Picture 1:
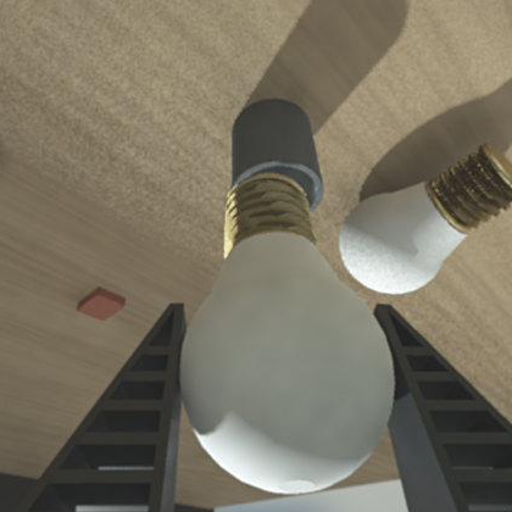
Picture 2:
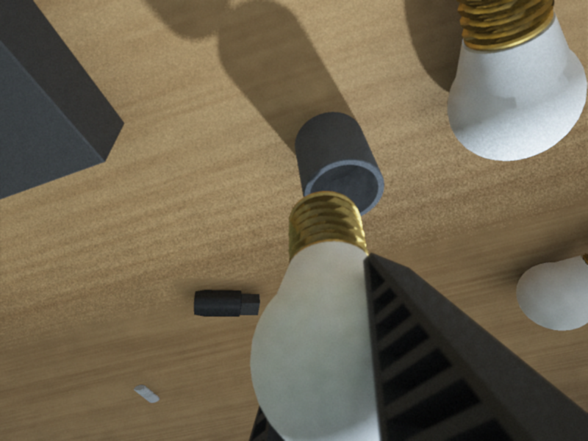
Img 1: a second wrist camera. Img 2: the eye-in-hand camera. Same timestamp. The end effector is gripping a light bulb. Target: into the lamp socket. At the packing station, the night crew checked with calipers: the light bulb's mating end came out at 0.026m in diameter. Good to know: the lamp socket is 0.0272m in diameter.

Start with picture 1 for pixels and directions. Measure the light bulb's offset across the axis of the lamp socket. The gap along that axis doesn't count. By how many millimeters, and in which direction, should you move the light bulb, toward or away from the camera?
9 mm away from the camera
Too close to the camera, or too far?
Too close.
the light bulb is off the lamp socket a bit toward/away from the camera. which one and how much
toward, 9 mm
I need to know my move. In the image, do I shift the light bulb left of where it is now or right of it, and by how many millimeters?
Right of it, 4 mm
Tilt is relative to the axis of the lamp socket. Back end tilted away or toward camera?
toward
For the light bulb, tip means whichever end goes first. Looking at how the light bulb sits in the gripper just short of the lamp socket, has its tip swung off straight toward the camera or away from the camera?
Its tip has swung 6° away from the camera.
